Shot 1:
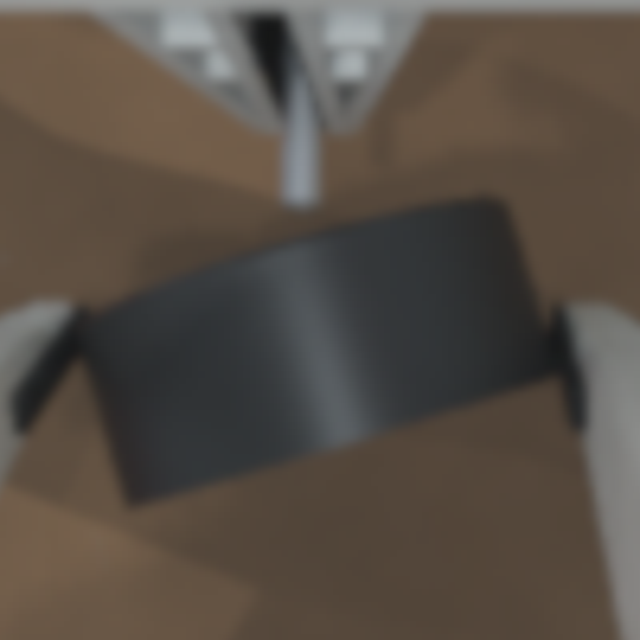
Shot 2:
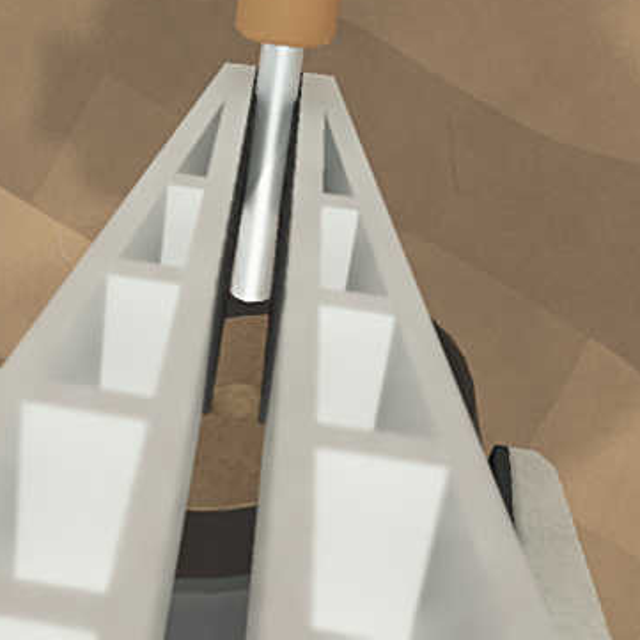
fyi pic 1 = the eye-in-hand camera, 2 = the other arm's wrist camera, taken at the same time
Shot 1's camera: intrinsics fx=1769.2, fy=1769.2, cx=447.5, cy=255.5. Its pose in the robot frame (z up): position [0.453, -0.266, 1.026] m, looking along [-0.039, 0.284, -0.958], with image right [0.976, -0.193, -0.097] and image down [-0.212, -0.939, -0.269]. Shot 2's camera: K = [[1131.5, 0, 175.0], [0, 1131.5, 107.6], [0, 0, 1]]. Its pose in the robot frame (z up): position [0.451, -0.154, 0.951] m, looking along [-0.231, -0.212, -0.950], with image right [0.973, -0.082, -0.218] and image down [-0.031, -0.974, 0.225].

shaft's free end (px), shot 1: x=300, y=205
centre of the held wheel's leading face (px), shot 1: x=293, y=264
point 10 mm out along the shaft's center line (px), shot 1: x=299, y=291
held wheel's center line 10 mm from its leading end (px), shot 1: x=320, y=353
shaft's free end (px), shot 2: x=250, y=292
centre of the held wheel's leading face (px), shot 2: x=234, y=400
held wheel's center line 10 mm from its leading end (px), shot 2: x=252, y=475
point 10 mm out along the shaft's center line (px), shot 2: x=239, y=373
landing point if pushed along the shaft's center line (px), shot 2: x=244, y=327
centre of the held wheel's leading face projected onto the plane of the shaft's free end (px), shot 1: x=294, y=187

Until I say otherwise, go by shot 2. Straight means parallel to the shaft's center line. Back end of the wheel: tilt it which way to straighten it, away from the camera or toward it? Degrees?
Toward the camera, 8°

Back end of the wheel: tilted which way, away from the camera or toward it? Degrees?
Away from the camera, 8°

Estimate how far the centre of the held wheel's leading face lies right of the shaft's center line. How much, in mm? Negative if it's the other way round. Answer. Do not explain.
-0.1

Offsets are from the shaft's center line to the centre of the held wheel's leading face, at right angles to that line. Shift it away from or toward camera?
Away

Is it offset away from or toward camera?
Toward

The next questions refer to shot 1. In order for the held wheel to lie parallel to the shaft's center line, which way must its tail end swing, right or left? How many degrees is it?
18° left
